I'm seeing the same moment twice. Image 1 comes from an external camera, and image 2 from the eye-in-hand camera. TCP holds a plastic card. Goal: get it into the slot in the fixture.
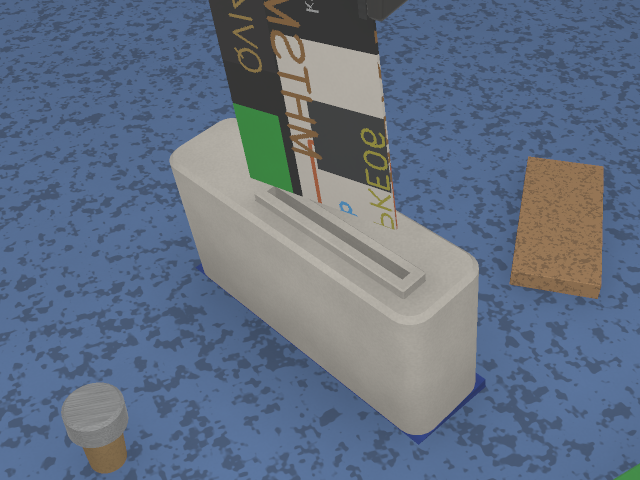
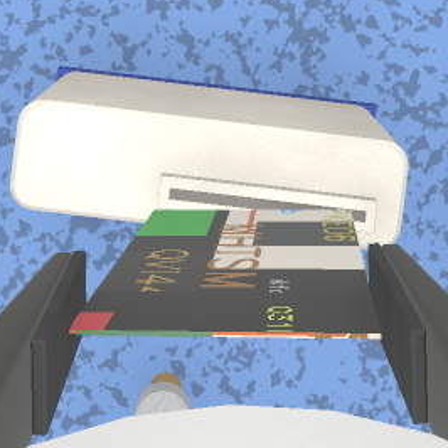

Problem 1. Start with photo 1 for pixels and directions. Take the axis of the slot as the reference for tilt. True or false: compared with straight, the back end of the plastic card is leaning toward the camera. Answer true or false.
false

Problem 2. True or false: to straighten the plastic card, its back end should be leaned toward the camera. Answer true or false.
true

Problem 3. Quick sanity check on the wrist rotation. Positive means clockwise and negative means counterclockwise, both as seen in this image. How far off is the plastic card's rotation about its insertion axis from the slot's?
-8.2°

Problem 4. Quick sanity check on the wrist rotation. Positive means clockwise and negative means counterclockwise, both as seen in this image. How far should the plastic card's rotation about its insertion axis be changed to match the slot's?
8.2°

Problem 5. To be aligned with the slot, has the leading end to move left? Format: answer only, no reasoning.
No

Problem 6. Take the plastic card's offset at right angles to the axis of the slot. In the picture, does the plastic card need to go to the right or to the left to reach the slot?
It needs to go to the right.

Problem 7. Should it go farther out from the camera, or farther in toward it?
Farther in toward the camera, 4.0 mm.

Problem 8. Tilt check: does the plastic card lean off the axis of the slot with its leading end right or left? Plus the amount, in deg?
1.0 degrees right
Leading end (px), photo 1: (319, 202)
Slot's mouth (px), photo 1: (333, 229)
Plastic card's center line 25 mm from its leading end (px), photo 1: (306, 126)
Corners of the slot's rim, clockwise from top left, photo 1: (266, 191), (274, 185), (410, 272), (402, 279)
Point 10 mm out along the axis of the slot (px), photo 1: (330, 204)
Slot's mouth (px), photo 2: (267, 205)
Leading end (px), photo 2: (251, 211)
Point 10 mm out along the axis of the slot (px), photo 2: (269, 216)
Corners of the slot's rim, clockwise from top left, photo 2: (169, 187), (366, 211), (365, 222), (168, 199)
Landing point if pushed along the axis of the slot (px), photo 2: (250, 202)
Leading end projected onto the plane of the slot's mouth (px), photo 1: (322, 221)
